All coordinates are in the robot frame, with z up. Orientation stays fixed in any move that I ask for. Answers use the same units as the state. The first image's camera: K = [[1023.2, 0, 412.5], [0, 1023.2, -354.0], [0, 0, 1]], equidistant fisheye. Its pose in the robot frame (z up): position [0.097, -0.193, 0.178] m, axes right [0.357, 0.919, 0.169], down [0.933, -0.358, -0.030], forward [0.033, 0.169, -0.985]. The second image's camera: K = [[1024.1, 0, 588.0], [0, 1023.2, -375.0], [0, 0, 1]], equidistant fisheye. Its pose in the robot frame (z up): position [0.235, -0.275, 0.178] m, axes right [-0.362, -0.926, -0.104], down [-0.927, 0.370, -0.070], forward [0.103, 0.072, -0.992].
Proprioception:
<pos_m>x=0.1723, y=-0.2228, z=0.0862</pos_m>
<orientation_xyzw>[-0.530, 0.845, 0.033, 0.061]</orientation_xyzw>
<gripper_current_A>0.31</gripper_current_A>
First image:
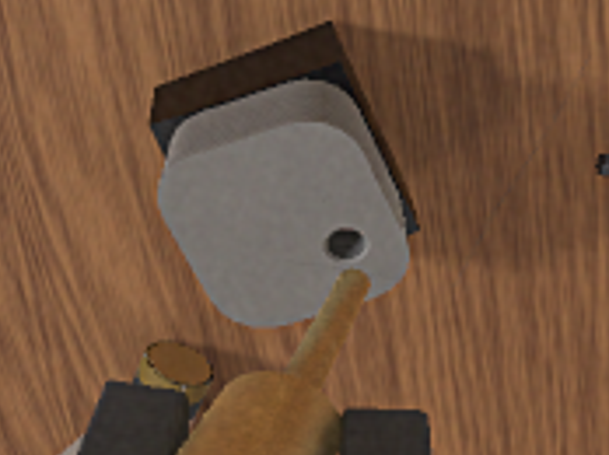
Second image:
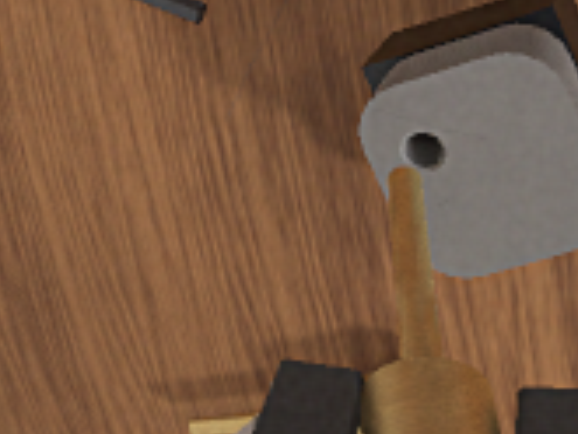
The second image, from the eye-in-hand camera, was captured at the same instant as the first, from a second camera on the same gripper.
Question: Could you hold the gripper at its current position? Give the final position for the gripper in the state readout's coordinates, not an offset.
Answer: x=0.1723, y=-0.2228, z=0.0862
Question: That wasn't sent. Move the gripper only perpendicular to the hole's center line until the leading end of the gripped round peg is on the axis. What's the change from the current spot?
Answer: x=-0.0002, y=-0.0007, z=-0.0001
